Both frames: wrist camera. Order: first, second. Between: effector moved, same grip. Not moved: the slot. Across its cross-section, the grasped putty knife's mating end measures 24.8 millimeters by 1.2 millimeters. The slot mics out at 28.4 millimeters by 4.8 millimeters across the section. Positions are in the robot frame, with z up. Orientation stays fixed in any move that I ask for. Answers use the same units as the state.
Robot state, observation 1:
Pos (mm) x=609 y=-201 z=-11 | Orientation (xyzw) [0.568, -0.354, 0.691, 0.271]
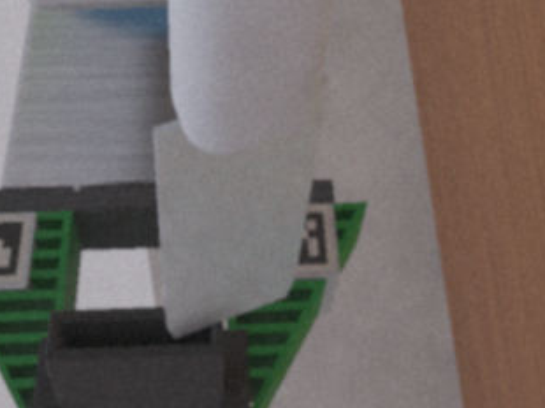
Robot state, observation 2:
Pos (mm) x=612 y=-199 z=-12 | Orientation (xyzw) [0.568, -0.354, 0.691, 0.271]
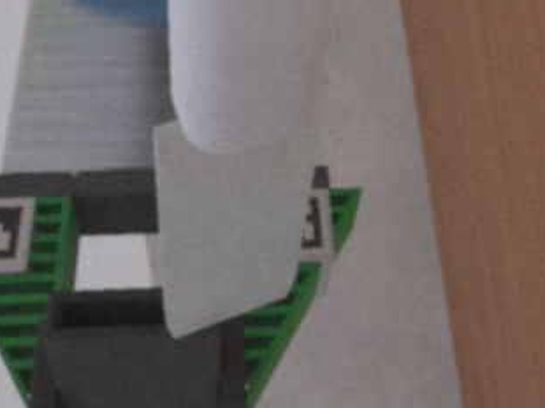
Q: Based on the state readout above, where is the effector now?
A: x=612 y=-199 z=-12
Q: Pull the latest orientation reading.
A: [0.568, -0.354, 0.691, 0.271]
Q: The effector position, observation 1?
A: x=609 y=-201 z=-11
